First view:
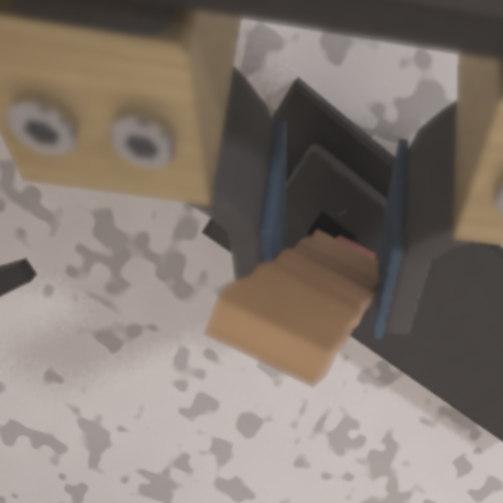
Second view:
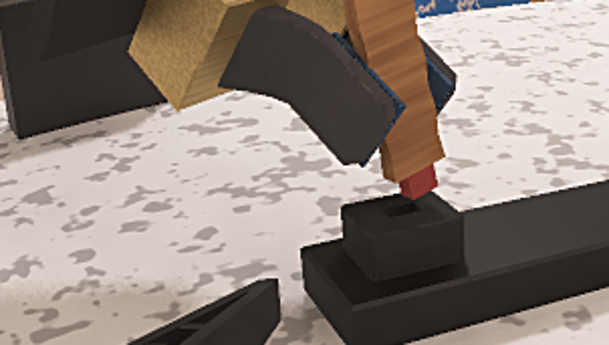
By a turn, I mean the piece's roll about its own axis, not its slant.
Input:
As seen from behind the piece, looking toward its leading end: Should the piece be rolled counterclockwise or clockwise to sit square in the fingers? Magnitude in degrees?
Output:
18° counterclockwise
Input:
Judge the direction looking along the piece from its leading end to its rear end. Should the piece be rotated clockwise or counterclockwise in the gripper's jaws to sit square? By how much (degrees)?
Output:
18° clockwise
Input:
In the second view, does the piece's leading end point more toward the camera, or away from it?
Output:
away
